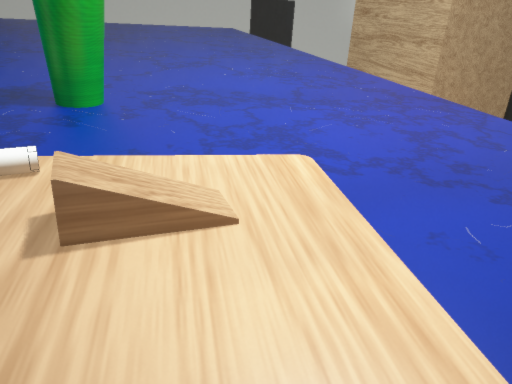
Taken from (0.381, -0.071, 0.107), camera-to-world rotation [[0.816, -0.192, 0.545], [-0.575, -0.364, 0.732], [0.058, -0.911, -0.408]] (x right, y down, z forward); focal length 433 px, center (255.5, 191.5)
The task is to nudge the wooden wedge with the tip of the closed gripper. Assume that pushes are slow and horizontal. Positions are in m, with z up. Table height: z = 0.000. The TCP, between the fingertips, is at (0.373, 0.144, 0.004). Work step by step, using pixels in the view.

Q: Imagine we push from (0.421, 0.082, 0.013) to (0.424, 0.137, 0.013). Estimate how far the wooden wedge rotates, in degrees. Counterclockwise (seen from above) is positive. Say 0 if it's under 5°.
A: Center of mass: (125, 200)
Path: (103, 250) to (73, 196)
Looking along the push, its line passes 0.022 m left of the center of mass.
Pushing on the left turns it clockwise.
Answer: -37
